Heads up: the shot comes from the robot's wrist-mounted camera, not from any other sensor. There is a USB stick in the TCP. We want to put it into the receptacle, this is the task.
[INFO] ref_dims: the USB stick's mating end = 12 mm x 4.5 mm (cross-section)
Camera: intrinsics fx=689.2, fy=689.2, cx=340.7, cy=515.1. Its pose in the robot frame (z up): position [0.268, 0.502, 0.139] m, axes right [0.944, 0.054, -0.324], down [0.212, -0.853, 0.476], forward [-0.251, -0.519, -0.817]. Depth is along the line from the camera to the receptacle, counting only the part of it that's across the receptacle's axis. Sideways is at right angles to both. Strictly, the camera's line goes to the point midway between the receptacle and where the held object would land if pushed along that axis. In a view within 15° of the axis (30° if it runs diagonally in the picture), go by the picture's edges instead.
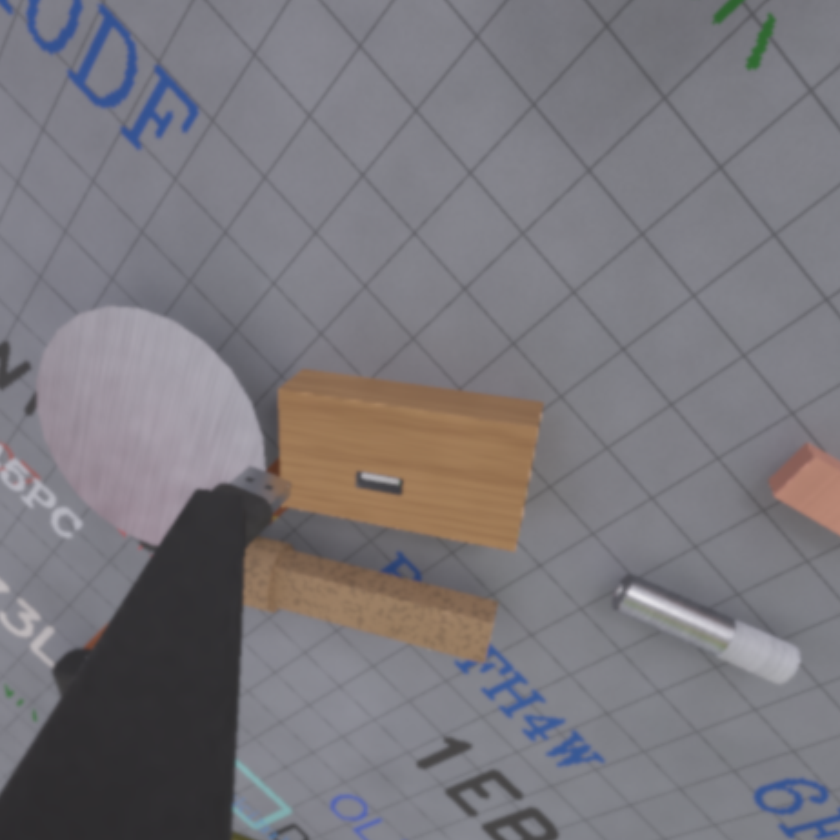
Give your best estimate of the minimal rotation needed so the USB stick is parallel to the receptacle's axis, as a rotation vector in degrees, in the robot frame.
[-2, 6, 0]
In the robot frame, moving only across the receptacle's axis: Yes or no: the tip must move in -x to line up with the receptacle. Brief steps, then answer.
Move right ≈ 21.6 mm, along [0.86, -0.51, 0.00]
Move away from the camera ≈ -11.7 mm, along [-0.51, -0.86, 0.00]
x: 21.6 × 0.86 + -11.7 × -0.51 = 24.5 mm
=> no
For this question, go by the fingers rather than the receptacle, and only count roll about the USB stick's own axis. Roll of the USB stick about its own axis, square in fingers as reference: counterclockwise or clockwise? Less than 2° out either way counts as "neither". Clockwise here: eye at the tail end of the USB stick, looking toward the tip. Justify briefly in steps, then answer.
Across its tip, its midline runs from (249, 472) to (291, 489)
Square in the fingers, that would run from (249, 472) to (291, 489)
So it's rolled about 0°
=> neither
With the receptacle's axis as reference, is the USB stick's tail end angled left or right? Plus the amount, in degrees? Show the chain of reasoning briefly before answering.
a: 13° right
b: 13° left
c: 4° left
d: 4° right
Tip at (270, 480)
10 mm back along its center line: (249, 499)
If it were straight, that would be at (252, 499)
The difference has a component of 2.8 px left
At about 4.29 px/mm, that's 2.8 / 4.29 = 0.7 mm
Its tail end leans asin(0.7 / 10) = 4° that way, so its tip points right
=> c
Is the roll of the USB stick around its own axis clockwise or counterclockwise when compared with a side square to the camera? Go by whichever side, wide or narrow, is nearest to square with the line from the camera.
counterclockwise
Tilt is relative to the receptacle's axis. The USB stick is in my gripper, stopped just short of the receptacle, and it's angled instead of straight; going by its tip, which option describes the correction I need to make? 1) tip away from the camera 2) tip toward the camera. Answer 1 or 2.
1
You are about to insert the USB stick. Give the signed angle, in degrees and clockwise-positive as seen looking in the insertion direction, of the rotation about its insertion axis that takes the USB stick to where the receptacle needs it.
-9°
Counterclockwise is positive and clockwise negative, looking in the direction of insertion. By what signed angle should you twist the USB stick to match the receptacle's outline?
+9°
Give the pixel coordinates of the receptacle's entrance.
(379, 483)
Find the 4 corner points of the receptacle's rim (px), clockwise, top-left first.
(356, 470), (403, 479), (402, 496), (355, 487)
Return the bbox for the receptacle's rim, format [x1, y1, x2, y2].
[355, 470, 403, 496]
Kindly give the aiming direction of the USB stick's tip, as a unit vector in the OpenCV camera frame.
[0.42, -0.48, 0.77]
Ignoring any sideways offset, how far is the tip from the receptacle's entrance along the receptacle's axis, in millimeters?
11.6 mm
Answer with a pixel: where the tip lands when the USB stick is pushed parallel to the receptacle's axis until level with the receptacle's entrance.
(288, 461)
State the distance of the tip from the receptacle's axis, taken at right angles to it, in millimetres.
24.6
